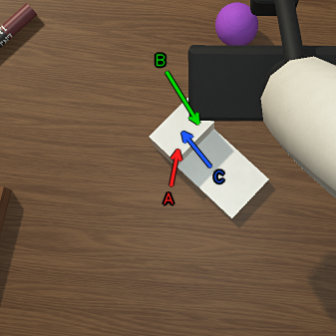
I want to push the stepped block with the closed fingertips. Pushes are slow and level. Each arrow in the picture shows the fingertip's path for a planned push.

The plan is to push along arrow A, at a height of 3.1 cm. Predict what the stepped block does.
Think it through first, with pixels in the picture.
The push goes from (171, 185) to (177, 150).
In the picture, it goes mostly up.
The center of mass is at (197, 148).
The push's line passes left of the center of mass.
Pushing up, left of the center of mass, turns it clockwise.
Answer: It slides, and turns clockwise by about 10° (seen from above).
